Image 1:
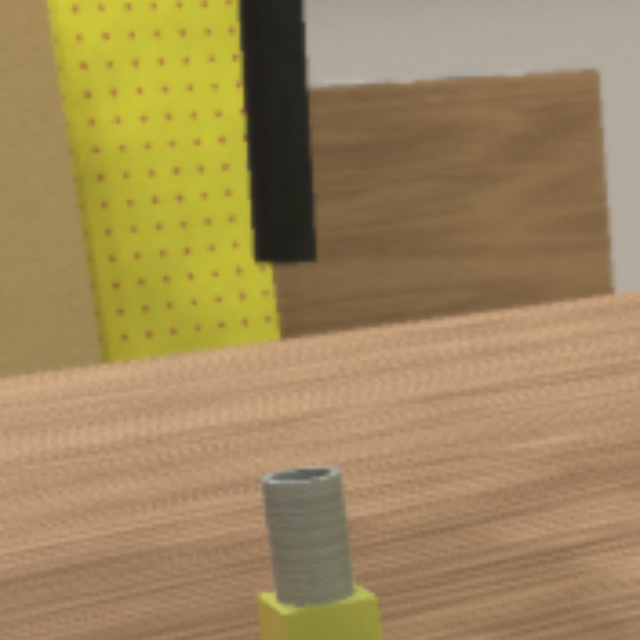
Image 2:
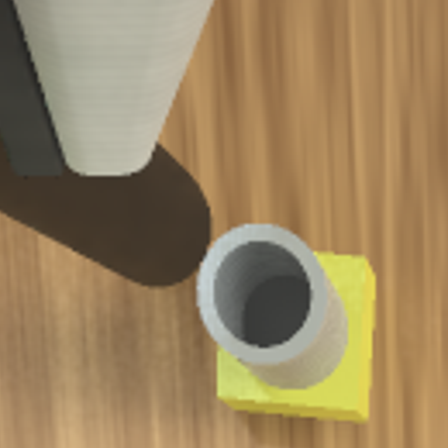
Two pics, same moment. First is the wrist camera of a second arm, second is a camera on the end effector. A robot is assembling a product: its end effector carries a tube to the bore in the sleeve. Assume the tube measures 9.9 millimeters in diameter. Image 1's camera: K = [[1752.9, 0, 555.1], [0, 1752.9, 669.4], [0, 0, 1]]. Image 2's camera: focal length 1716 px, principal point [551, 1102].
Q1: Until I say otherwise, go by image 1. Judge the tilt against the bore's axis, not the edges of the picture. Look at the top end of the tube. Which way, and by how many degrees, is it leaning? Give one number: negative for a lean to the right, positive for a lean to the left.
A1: -4°
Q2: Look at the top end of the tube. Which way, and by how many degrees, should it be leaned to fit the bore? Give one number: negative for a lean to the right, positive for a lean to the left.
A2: +4°
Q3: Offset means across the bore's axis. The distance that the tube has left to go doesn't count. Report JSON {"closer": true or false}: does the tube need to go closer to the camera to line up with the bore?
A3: {"closer": false}
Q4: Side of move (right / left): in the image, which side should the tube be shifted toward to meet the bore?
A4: Left
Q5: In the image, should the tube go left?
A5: Yes
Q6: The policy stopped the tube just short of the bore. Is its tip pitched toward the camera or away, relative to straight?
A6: Its tip is pitched toward the camera.
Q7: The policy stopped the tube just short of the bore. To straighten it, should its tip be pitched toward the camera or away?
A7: Its tip should be pitched away from the camera.
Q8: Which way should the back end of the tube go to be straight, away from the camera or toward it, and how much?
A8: Toward the camera, 3 degrees.
